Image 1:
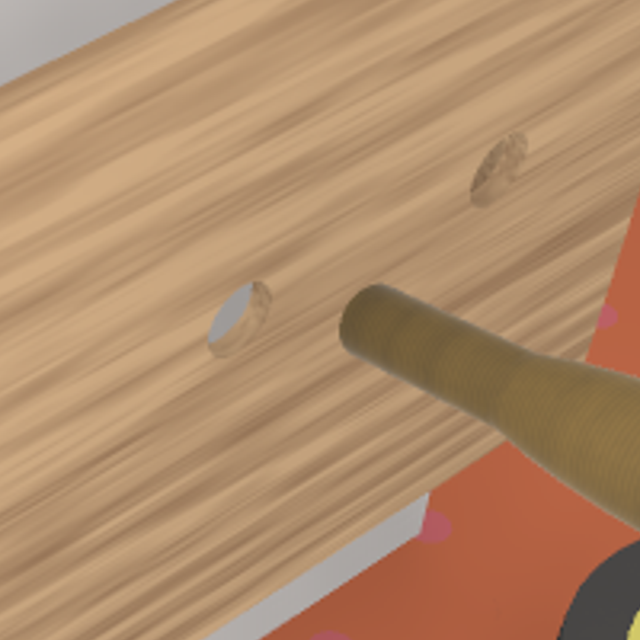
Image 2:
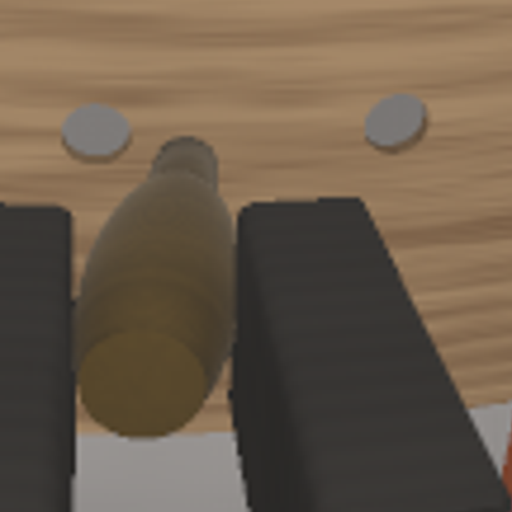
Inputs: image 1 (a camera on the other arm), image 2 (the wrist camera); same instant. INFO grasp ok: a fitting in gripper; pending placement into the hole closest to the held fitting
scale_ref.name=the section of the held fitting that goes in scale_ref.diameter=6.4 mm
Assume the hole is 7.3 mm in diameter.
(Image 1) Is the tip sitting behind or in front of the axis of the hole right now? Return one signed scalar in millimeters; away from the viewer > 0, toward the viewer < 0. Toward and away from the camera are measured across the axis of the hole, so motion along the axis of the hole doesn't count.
6.6
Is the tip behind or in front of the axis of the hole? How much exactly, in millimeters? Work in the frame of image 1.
6.6 mm behind
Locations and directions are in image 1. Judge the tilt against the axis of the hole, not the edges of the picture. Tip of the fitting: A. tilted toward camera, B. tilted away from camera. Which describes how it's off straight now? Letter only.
B
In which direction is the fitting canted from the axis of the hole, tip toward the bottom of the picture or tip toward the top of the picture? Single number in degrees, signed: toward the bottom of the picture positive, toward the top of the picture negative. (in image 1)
5
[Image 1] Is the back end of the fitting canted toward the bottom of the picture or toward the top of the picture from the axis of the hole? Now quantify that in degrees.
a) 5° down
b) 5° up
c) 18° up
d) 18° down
b
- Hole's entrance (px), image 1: (240, 320)
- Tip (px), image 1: (367, 319)
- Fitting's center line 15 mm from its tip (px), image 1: (491, 379)
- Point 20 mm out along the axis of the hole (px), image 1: (412, 444)
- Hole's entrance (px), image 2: (95, 135)
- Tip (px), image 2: (185, 166)
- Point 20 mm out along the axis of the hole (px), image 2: (94, 226)
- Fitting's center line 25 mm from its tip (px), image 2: (174, 226)
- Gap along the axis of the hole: 6.4 mm
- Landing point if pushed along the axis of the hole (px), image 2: (181, 140)
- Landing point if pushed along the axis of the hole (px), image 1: (314, 283)
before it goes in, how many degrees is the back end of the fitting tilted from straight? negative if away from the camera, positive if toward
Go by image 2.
+15°
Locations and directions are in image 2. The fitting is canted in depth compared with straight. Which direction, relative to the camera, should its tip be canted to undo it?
Toward the camera
